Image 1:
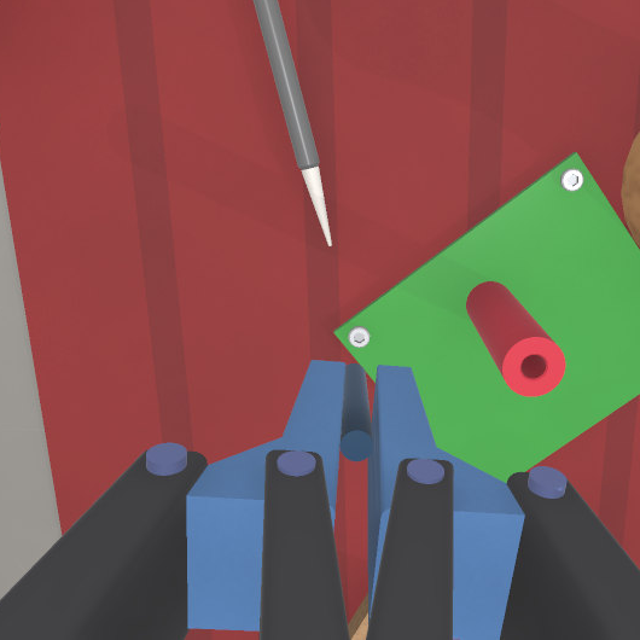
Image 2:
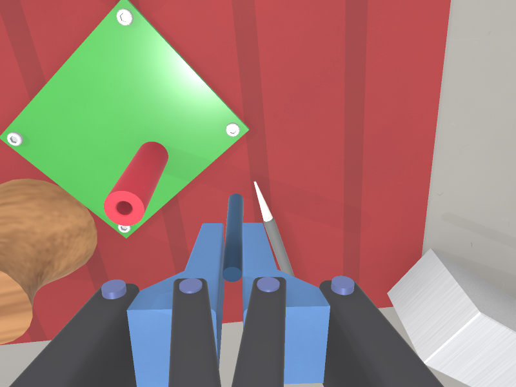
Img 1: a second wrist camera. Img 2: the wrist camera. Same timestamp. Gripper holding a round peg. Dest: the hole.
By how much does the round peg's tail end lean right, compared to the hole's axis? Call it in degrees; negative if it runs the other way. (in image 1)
+3
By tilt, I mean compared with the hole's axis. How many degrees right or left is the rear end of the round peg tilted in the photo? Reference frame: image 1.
3° right.
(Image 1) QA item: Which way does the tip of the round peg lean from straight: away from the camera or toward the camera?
The tip leans 3° away from the camera.
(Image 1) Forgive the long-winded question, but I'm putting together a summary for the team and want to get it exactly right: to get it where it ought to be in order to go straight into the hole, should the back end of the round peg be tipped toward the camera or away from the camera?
Away
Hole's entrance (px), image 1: (534, 367)
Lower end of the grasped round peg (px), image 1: (353, 375)
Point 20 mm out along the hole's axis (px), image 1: (559, 403)
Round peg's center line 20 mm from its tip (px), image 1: (354, 406)
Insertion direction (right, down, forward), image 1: [-0.05, -0.28, 0.96]
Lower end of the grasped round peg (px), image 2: (236, 200)
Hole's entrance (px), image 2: (124, 208)
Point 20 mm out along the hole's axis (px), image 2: (107, 239)
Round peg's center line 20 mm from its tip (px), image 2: (234, 233)
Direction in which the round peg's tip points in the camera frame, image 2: [-0.02, -0.50, 0.86]
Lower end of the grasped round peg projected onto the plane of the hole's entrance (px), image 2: (236, 197)
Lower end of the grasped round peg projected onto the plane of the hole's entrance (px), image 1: (353, 371)
